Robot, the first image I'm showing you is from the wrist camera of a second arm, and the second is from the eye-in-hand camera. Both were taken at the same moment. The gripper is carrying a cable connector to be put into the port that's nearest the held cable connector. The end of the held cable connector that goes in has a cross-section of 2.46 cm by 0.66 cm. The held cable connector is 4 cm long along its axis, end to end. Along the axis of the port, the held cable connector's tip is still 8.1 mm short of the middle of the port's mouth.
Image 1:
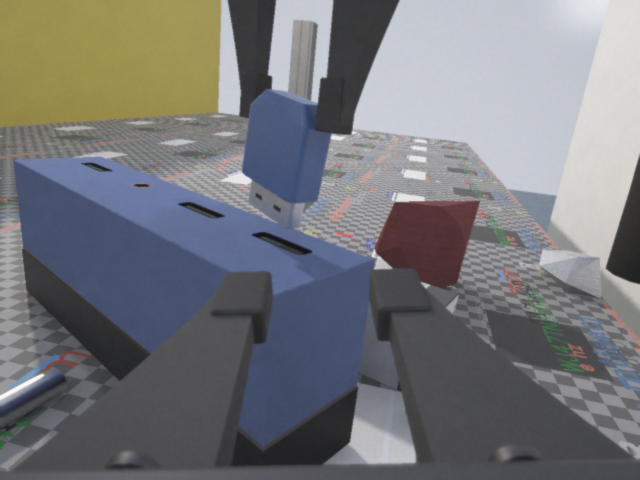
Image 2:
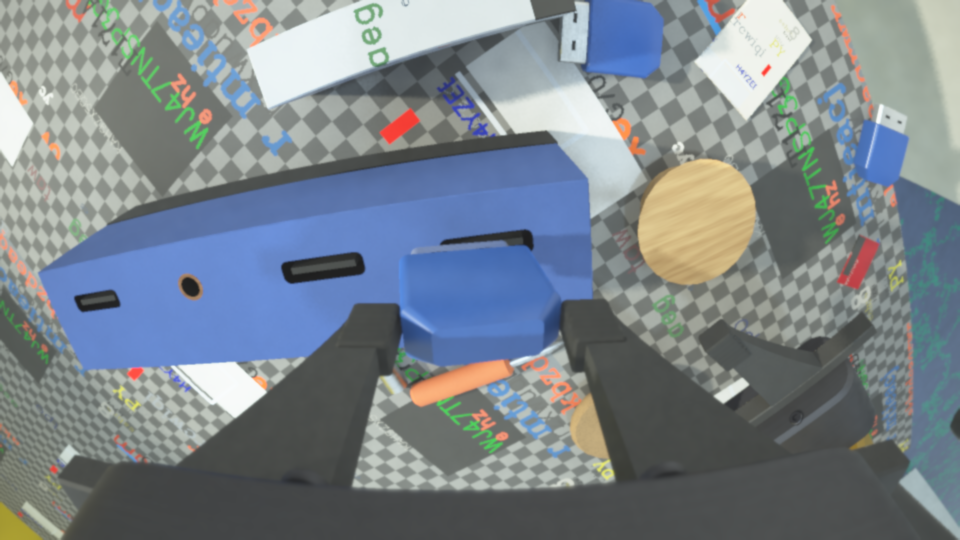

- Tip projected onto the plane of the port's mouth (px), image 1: (271, 236)
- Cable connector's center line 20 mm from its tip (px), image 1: (282, 158)
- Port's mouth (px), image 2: (486, 246)

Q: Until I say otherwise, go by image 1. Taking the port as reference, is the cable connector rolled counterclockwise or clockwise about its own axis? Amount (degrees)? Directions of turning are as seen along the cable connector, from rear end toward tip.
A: 6.4° clockwise

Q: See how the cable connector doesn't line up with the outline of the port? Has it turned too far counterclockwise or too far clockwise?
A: clockwise
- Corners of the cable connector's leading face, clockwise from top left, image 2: (410, 247), (508, 239), (507, 263), (412, 271)
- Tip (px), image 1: (273, 214)
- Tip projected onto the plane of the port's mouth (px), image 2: (460, 243)

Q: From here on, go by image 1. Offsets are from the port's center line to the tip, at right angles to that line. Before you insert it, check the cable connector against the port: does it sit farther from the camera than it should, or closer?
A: Farther
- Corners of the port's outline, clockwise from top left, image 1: (248, 234), (264, 231), (315, 251), (300, 256)

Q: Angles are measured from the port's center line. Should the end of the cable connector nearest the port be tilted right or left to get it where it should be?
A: right

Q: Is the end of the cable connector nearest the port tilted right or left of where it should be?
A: left
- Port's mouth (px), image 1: (281, 242)
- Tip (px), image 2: (460, 255)
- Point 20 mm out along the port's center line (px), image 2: (489, 280)
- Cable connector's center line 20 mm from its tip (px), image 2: (472, 292)
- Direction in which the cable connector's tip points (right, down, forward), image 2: [-0.16, -0.42, 0.89]
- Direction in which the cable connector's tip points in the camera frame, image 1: [-0.20, 0.89, 0.40]

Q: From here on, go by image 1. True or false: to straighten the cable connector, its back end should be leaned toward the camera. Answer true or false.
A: false

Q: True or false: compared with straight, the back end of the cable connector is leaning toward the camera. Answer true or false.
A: true
